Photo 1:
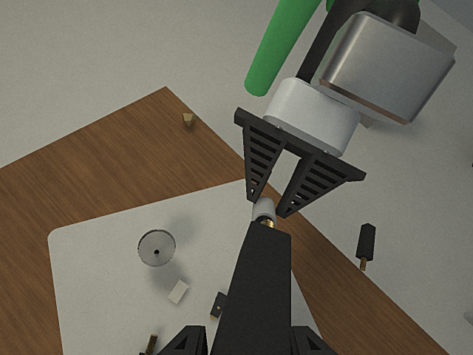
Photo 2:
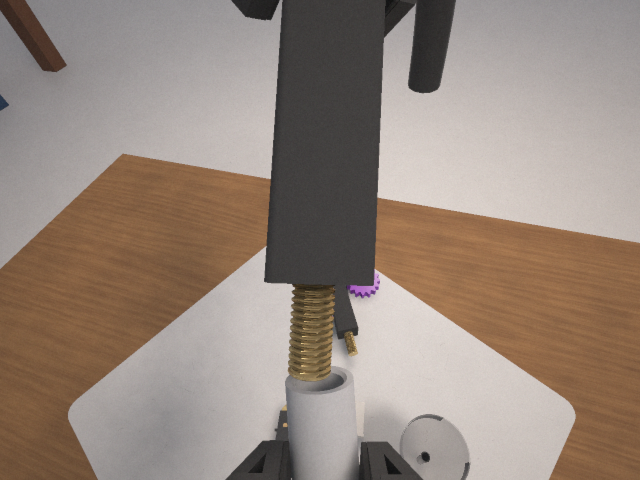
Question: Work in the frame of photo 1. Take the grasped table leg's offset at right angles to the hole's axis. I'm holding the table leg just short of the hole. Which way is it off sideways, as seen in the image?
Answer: Right.
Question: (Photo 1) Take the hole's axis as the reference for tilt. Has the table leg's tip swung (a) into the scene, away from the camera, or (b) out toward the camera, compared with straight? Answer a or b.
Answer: a
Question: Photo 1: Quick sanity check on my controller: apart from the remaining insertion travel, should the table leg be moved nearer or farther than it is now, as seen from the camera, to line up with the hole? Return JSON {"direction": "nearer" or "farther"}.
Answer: {"direction": "nearer"}
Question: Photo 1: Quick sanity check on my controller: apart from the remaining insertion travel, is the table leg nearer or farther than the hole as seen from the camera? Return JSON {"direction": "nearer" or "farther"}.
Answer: {"direction": "farther"}
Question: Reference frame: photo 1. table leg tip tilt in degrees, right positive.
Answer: 4.8
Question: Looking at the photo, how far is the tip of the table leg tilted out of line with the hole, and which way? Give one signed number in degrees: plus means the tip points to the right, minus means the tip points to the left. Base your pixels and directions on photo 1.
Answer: 4.8°
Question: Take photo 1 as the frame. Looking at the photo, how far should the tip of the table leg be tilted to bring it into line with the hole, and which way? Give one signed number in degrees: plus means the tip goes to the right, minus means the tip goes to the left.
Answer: -4.8°
